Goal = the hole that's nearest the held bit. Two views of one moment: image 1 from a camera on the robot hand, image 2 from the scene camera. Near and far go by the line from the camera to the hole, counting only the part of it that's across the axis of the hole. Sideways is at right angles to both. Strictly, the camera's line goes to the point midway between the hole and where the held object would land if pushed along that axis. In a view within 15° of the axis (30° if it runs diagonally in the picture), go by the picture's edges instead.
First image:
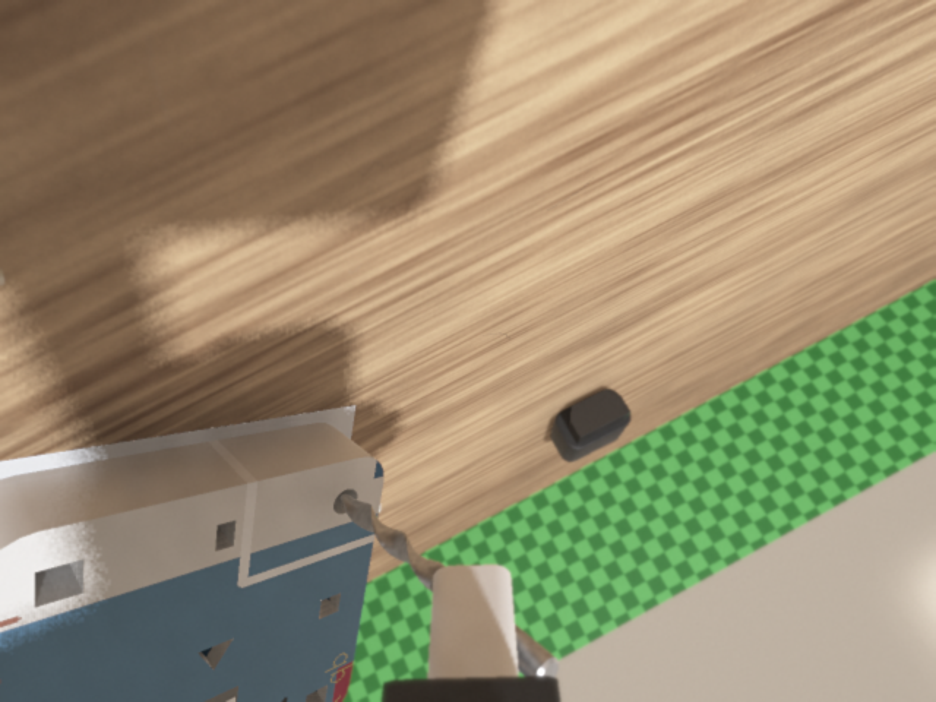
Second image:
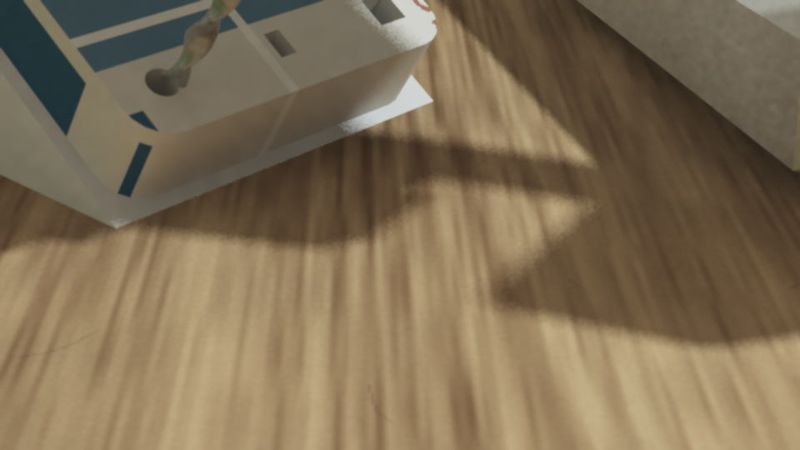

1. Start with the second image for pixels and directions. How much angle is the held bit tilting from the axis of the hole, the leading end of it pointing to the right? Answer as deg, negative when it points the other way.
-6
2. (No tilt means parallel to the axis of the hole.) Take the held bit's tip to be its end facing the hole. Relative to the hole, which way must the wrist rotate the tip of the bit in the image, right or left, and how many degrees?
Right, 6 degrees
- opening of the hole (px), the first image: (345, 501)
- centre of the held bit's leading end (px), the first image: (347, 500)
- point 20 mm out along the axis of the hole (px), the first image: (405, 554)
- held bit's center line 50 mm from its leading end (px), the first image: (522, 651)
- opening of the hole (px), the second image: (162, 82)
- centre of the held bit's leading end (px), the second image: (173, 80)
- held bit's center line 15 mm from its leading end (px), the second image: (210, 21)
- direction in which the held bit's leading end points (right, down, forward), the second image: [-0.48, 0.54, 0.69]
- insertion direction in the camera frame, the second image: [-0.39, 0.58, 0.72]
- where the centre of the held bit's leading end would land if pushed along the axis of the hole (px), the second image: (170, 87)
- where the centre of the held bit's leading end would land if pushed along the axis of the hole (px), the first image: (343, 496)
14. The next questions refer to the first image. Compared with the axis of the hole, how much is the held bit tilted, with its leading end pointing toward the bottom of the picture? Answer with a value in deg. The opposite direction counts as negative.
0
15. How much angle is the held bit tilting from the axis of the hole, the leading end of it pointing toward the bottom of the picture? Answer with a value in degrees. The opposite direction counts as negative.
0
